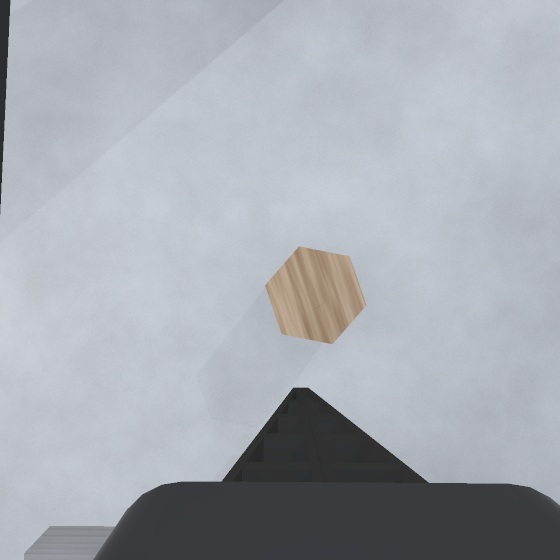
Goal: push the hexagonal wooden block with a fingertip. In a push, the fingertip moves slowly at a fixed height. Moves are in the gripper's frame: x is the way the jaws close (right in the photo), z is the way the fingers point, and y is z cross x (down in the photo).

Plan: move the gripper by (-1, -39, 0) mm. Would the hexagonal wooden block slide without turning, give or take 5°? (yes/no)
no

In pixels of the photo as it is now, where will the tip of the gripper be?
(298, 315)

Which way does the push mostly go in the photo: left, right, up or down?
up

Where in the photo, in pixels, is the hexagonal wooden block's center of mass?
(312, 293)

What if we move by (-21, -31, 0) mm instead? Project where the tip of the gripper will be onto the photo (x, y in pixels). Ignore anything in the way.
(258, 329)

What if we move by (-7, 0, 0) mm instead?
(286, 392)
